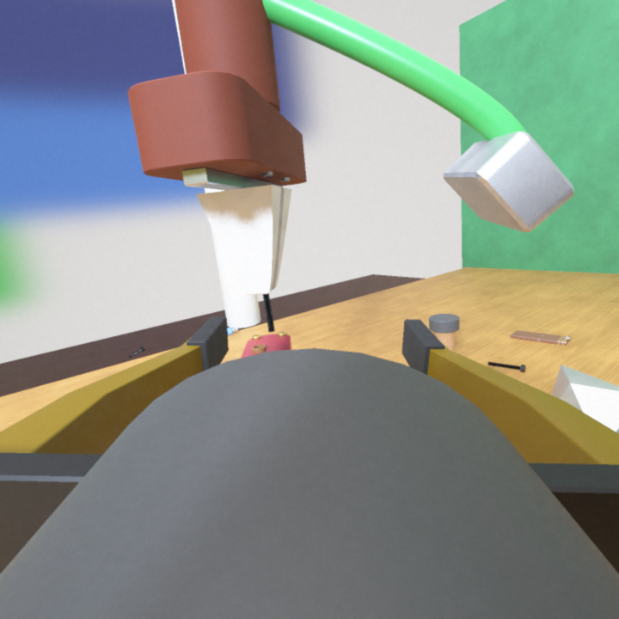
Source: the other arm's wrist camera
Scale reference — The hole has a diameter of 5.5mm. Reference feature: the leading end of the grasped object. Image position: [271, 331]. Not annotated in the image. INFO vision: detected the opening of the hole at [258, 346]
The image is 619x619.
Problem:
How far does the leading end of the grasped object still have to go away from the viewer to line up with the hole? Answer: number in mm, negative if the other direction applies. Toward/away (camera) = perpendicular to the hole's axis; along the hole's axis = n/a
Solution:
2
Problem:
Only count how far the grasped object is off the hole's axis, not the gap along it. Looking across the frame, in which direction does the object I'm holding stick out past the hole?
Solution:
To the right.
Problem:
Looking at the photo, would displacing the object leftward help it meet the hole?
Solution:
Yes
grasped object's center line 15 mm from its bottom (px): [267, 305]
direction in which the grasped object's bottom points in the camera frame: [0.13, 0.97, 0.22]
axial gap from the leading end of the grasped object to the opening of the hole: 8 mm
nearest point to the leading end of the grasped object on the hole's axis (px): [256, 332]
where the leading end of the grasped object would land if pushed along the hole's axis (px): [273, 345]
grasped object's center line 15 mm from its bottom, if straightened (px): [268, 305]
